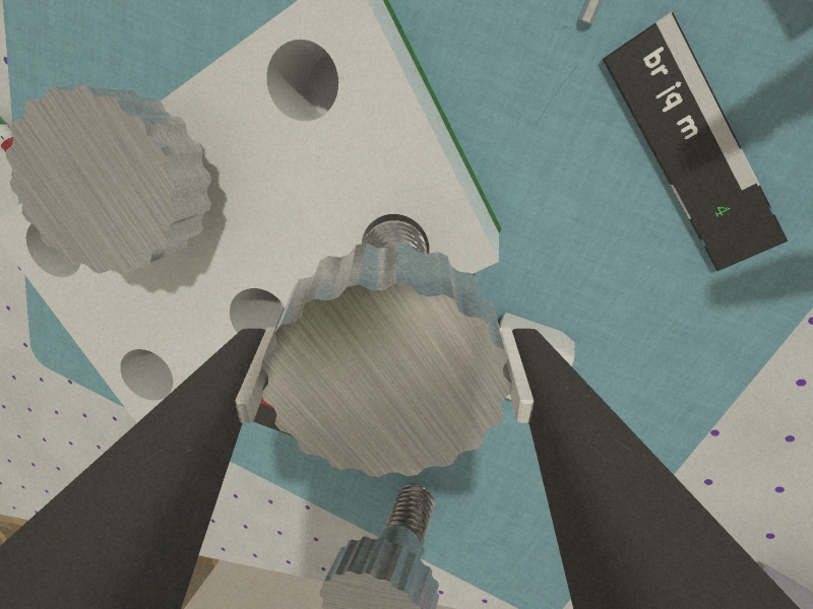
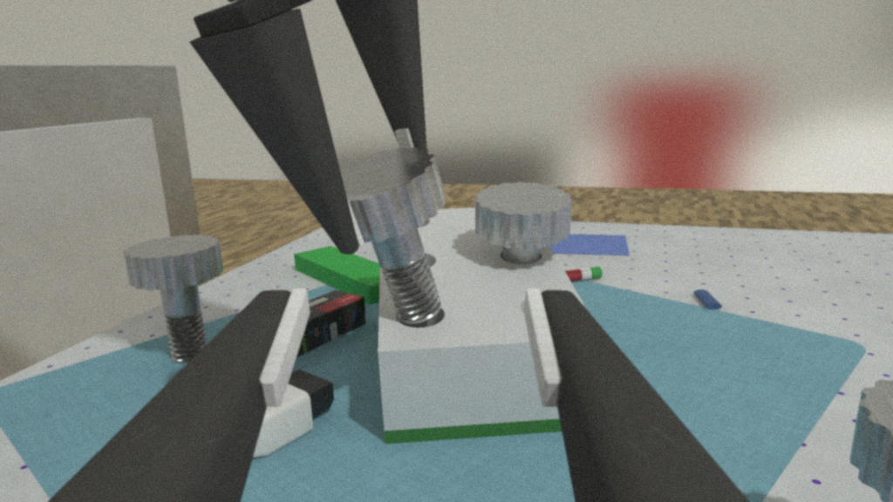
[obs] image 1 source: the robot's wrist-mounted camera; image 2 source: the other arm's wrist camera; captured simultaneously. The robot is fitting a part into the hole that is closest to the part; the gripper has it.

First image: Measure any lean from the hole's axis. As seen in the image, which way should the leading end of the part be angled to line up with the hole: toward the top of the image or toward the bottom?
bottom

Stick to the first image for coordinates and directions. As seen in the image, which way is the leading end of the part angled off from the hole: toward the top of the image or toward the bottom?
top

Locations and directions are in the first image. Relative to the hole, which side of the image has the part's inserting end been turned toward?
Left

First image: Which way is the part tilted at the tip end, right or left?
Left
